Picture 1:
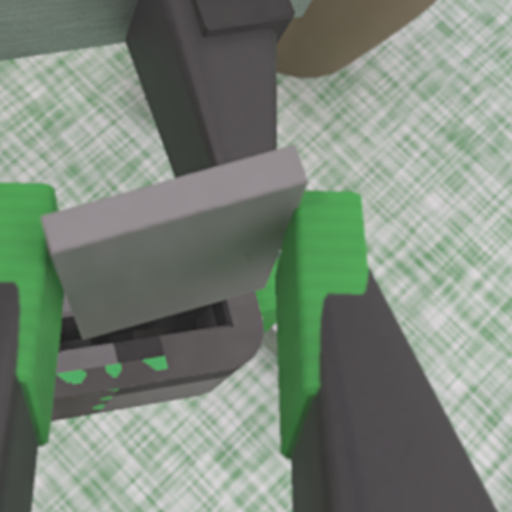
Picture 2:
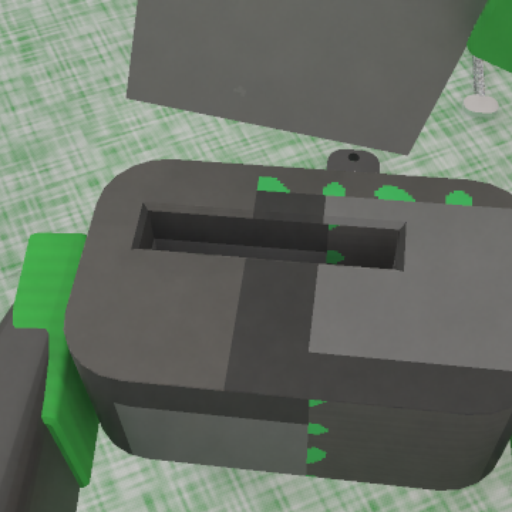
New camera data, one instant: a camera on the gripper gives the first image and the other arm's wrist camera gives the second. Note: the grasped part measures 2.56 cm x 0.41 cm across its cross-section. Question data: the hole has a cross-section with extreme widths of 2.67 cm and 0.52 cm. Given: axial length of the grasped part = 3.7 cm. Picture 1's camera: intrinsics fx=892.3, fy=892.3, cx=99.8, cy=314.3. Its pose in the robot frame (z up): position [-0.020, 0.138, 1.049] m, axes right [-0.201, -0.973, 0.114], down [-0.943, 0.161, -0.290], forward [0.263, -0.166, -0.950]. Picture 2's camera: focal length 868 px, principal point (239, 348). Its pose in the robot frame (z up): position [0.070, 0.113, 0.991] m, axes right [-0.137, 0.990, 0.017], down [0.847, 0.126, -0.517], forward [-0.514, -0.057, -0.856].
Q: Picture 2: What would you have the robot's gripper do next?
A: Tilt the grasped part's back end 14° left, pivoting on its leading end. Turn it 4° clockwise, as seen from its back end. Shift the grasped part 0.5 mm left and 1.9 mm to the near side. Then guide it straight in.

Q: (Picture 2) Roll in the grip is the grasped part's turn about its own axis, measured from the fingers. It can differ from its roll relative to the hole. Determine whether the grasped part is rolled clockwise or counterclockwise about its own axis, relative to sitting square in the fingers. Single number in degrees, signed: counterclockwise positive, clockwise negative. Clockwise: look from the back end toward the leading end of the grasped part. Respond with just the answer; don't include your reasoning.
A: 19

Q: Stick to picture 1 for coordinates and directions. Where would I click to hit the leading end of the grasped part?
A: (169, 300)

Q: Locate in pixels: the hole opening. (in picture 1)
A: (143, 320)

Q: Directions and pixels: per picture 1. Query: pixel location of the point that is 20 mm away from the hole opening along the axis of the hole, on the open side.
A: (177, 274)

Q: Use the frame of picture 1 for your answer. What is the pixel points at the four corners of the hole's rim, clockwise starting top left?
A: (55, 317), (221, 292), (229, 324), (61, 350)

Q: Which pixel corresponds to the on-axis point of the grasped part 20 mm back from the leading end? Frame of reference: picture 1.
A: (171, 254)

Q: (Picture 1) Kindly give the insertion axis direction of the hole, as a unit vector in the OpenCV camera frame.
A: [-0.17, 0.31, 0.93]

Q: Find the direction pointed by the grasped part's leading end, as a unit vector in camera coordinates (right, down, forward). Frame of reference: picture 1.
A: [0.06, 0.25, 0.97]

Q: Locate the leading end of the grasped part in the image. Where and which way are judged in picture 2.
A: (270, 112)

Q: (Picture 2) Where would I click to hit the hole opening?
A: (268, 235)

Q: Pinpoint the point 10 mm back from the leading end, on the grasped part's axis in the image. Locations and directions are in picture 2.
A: (299, 22)

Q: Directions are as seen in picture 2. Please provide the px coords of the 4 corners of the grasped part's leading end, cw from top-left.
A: (132, 67), (406, 124), (407, 157), (125, 100)

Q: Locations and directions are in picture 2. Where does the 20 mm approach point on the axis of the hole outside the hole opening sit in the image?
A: (264, 85)

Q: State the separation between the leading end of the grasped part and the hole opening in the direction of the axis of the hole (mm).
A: 15.1

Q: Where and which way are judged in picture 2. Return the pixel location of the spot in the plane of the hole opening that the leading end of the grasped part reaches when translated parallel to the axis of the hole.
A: (273, 221)

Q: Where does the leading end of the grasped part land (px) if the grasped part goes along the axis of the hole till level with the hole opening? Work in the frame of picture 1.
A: (144, 332)

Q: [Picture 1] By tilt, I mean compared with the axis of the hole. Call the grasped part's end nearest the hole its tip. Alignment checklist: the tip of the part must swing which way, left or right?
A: left

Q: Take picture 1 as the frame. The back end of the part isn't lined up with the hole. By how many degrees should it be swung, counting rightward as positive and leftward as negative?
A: +14°
